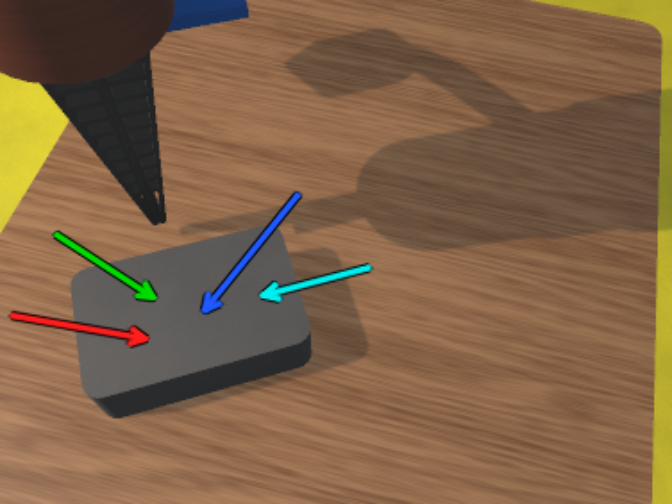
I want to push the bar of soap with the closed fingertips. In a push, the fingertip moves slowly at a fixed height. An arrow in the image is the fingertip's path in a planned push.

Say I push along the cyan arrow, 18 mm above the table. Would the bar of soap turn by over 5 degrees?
No
